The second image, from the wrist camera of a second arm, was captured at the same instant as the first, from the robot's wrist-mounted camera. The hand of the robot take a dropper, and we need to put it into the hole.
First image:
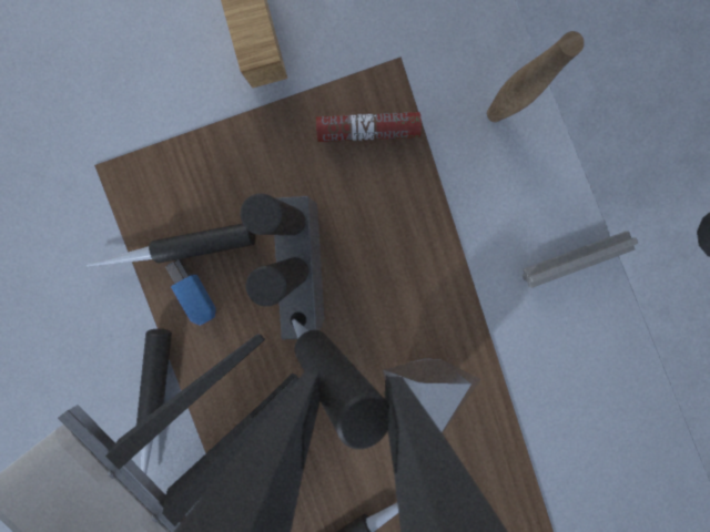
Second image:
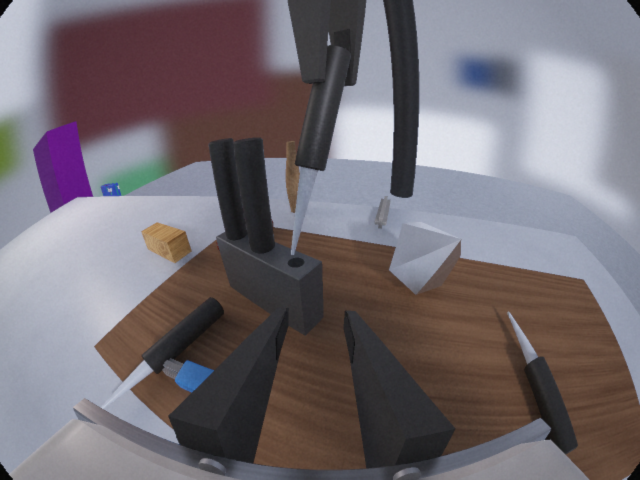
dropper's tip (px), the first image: (293, 321)
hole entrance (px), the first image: (298, 319)
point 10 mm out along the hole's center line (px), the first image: (295, 323)
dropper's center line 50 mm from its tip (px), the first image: (311, 345)
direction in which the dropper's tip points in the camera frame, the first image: [-0.33, -0.10, 0.94]
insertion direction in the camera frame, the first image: [0.00, -0.07, 1.00]
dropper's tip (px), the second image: (292, 254)
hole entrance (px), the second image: (296, 262)
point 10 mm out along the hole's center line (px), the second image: (294, 249)
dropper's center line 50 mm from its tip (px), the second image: (308, 172)
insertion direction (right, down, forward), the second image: [0.03, 0.86, 0.51]
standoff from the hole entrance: 0.0067 m
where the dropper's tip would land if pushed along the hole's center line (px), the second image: (293, 263)
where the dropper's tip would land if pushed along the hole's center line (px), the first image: (295, 318)
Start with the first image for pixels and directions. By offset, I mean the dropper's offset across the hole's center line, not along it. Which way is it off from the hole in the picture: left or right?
Left
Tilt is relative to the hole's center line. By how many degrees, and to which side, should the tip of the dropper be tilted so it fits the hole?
20° to the right
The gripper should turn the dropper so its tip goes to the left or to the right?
So the tip goes to the right.
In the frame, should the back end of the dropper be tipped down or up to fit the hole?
up
